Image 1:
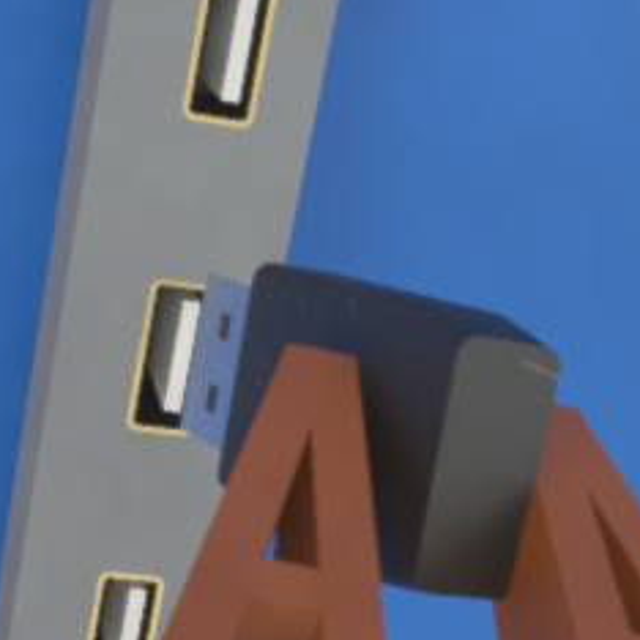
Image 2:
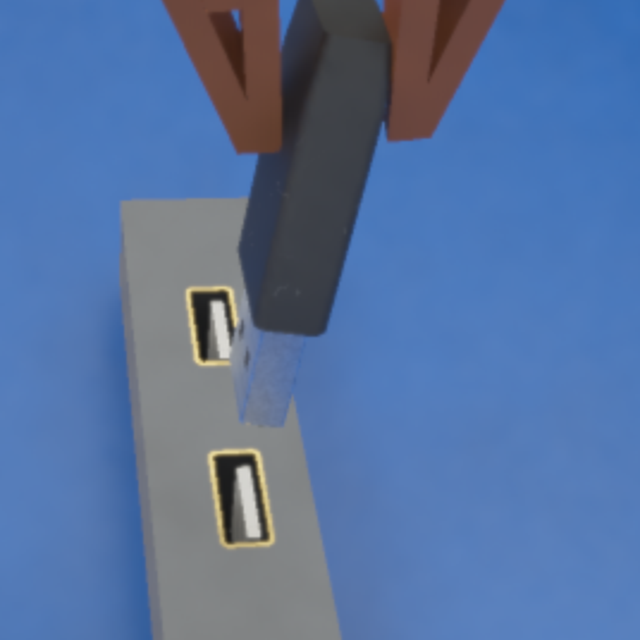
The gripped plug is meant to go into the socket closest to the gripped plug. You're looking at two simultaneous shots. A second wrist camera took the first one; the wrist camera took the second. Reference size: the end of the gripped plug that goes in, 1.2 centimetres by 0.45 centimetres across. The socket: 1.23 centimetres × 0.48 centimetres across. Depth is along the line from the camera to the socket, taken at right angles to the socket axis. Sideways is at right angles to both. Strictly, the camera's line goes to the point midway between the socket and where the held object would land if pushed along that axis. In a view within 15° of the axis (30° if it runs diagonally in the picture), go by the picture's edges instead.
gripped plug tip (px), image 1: (220, 355)
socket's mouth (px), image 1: (172, 358)
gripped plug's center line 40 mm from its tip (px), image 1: (480, 467)
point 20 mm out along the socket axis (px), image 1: (212, 448)
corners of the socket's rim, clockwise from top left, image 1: (157, 283), (214, 291), (187, 431), (131, 424)
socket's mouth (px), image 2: (240, 497)
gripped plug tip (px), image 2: (255, 392)
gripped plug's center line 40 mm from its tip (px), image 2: (346, 19)
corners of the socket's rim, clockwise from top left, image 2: (212, 454), (255, 452), (270, 542), (224, 544)
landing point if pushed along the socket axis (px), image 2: (247, 465)
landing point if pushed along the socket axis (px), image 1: (196, 310)
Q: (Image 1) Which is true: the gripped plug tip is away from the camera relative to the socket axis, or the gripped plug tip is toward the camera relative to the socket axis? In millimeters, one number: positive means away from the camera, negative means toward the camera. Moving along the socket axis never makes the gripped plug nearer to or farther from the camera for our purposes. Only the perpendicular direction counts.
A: -2.9
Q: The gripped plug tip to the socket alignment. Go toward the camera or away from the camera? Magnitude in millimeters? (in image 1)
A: away, 2.9 mm
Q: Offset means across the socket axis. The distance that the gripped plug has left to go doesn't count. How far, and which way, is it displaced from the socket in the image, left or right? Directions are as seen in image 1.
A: 3.5 mm right
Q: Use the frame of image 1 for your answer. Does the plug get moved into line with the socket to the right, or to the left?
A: left
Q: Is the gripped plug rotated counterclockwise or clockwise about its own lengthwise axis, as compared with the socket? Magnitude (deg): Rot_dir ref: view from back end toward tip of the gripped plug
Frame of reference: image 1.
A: clockwise, 3°
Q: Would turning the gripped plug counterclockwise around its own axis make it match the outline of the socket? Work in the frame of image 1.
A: yes
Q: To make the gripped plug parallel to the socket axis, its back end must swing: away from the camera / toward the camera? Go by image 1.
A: away
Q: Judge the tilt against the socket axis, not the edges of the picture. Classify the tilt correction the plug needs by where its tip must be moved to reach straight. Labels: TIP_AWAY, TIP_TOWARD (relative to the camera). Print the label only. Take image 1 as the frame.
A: TIP_TOWARD
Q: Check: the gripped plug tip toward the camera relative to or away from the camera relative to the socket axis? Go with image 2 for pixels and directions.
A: away
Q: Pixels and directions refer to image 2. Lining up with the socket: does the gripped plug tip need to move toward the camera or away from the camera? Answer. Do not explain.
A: toward
